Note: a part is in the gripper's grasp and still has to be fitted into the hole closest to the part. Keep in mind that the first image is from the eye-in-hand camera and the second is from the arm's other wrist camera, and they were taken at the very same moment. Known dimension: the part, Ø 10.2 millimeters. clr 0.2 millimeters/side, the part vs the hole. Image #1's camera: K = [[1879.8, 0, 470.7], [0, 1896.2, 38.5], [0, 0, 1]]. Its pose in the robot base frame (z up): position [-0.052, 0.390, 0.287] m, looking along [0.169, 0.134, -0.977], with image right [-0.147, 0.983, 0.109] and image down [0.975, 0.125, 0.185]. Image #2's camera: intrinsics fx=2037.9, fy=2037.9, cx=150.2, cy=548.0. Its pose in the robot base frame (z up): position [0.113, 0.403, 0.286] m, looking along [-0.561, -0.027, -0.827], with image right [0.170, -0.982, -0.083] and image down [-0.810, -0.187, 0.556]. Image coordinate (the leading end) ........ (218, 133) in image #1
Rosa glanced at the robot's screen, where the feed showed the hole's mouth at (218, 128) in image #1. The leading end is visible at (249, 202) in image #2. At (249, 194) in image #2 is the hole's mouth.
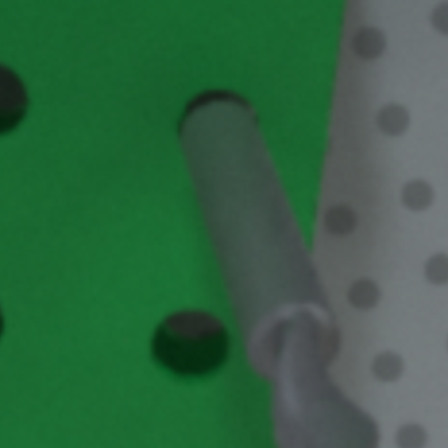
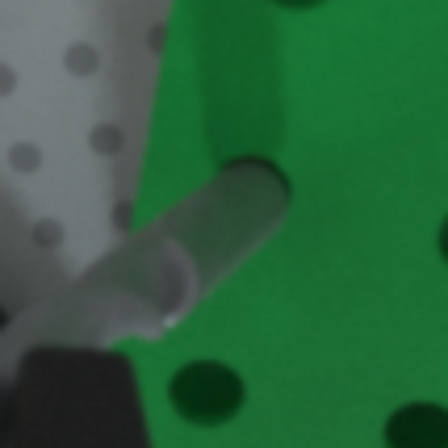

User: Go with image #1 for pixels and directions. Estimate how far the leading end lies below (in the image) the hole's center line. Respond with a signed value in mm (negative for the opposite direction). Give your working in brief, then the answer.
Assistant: Leading end at (218, 133), hole at (218, 128)
Gap along the axis ≈ 2.5 mm
Pushed straight in, it lands at (218, 128)
Its miss has a component of 0.2 px toward the top of the picture
Scale that way ≈ 7.49 px/mm
Offset = 0.2 / 7.49 = 0.0 mm
=> 0.0
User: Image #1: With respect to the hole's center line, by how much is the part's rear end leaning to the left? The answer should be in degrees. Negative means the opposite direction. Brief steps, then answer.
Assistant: Leading end at (218, 133)
50 mm back along its center line: (295, 346)
If it were straight, that would be at (207, 246)
The difference has a component of 85.1 px to the right
At about 9.56 px/mm, that's 85.1 / 9.56 = 8.9 mm
Its rear end leans asin(8.9 / 50) = 10° that way, so its leading end points to the left
=> -10
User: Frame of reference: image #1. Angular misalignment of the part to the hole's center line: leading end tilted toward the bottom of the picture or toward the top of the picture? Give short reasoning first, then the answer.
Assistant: Leading end at (218, 133)
50 mm back along its center line: (295, 346)
If it were straight, that would be at (207, 246)
The difference has a component of 109.3 px toward the bottom of the picture
At about 9.16 px/mm, that's 109.3 / 9.16 = 11.9 mm
Its rear end leans asin(11.9 / 50) = 14° that way, so its leading end points toward the top of the picture
=> up
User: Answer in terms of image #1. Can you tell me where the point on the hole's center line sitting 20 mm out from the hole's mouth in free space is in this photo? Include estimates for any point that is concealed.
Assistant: (214, 167)
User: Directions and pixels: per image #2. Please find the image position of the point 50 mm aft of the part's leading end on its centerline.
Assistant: (150, 281)
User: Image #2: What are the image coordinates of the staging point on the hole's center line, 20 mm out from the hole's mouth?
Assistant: (242, 262)
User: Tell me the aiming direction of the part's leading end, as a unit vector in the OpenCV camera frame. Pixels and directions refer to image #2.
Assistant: [0.25, -0.32, 0.91]
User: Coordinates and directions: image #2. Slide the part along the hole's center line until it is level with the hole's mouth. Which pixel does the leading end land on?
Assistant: (249, 194)
